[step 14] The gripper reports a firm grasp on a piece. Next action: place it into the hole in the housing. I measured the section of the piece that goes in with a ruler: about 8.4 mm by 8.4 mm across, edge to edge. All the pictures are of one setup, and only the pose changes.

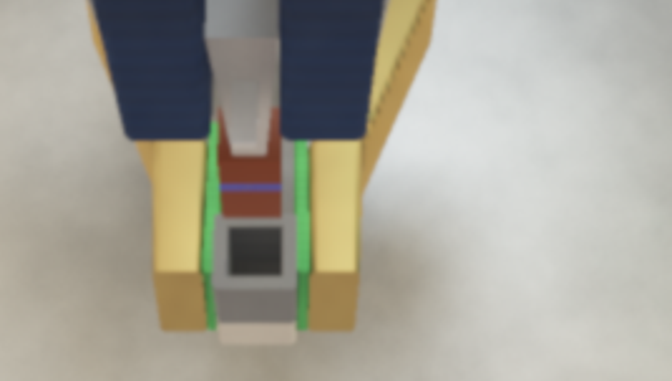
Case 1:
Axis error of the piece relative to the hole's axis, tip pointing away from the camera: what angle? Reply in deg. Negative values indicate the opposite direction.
0
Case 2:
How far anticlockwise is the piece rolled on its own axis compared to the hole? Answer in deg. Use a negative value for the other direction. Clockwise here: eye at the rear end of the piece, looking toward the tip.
0
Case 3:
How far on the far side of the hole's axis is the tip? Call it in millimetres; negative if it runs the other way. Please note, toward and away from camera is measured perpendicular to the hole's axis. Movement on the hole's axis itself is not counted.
0.0
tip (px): (252, 193)
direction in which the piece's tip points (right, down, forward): [0.00, 0.39, 0.92]

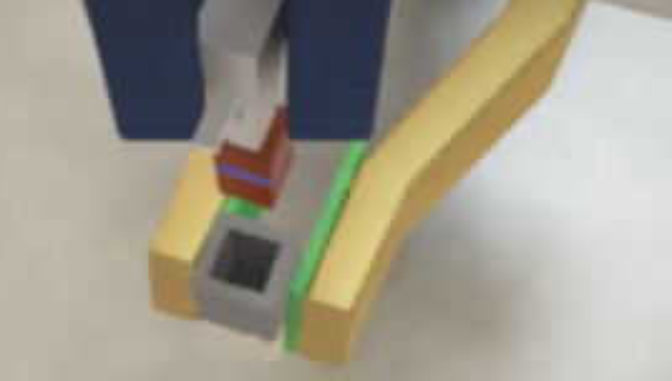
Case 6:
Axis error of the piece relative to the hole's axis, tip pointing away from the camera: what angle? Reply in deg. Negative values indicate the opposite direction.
3
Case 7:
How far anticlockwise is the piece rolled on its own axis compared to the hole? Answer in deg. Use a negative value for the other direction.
-1
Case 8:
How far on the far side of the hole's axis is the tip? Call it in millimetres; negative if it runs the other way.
7.8
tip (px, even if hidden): (255, 177)
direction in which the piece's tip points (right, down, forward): [0.01, 0.31, 0.95]

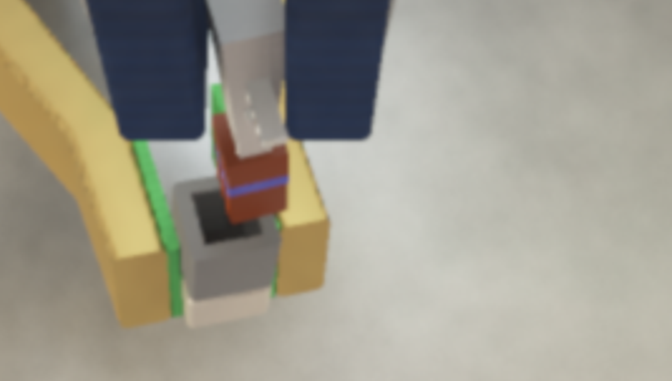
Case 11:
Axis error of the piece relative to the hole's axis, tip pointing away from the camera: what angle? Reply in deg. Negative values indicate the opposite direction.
2
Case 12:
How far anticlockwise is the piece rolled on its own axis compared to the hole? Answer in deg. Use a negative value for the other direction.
0
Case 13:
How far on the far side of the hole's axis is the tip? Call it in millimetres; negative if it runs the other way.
1.3
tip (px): (252, 193)
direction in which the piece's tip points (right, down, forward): [0.00, 0.39, 0.92]

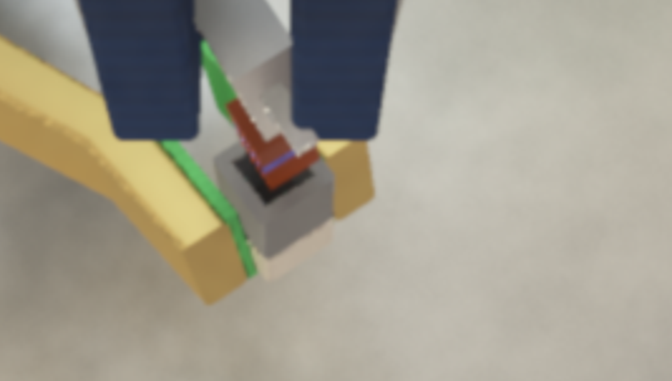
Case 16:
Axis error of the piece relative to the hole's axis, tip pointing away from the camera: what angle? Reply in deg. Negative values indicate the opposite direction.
8
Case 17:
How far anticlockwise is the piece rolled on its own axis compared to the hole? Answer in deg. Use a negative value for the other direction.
-4
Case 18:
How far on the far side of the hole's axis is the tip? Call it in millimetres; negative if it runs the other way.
1.0
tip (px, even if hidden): (281, 152)
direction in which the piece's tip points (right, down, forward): [0.12, 0.17, 0.98]

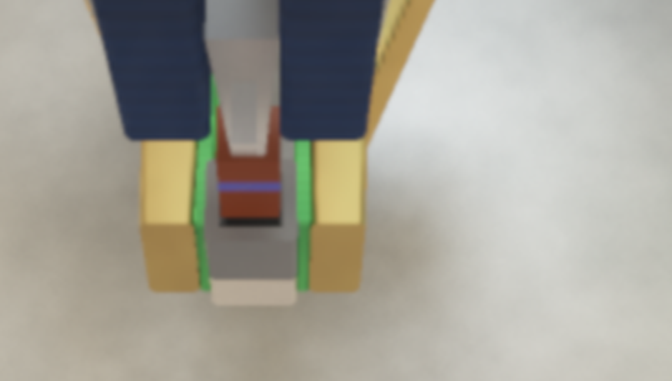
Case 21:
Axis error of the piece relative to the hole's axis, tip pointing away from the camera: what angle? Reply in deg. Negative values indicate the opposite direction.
0
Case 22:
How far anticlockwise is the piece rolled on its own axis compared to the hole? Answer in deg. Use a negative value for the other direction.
0
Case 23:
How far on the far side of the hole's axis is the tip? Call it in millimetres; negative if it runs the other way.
0.0
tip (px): (250, 192)
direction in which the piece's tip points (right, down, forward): [-0.01, 0.39, 0.92]

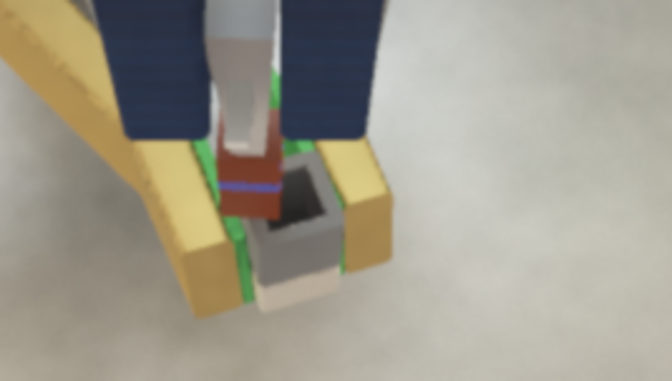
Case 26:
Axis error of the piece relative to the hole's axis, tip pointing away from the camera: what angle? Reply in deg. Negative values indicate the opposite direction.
0
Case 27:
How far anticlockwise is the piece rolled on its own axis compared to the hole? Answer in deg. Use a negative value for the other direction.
-22
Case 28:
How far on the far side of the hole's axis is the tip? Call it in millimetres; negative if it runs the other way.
-1.2
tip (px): (252, 193)
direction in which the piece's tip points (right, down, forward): [0.00, 0.39, 0.92]
